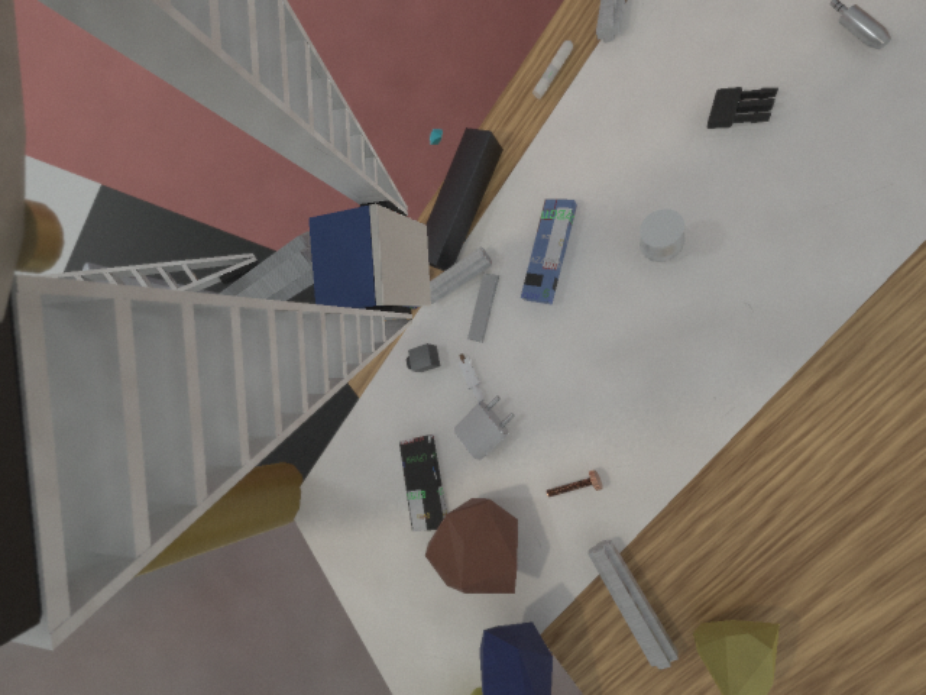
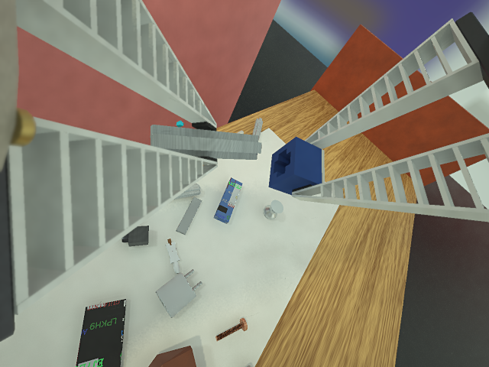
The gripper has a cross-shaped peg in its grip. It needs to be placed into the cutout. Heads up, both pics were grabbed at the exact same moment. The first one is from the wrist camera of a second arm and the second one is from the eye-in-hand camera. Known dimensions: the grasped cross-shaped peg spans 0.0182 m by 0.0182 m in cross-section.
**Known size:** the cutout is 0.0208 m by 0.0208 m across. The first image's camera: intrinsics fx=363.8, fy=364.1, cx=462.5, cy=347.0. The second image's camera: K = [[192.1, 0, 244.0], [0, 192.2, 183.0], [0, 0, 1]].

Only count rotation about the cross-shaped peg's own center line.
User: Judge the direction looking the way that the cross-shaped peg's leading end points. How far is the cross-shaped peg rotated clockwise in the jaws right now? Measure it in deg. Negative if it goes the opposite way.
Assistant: +10.7
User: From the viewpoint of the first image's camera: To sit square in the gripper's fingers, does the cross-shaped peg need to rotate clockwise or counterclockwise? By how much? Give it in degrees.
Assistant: clockwise, 10.7°
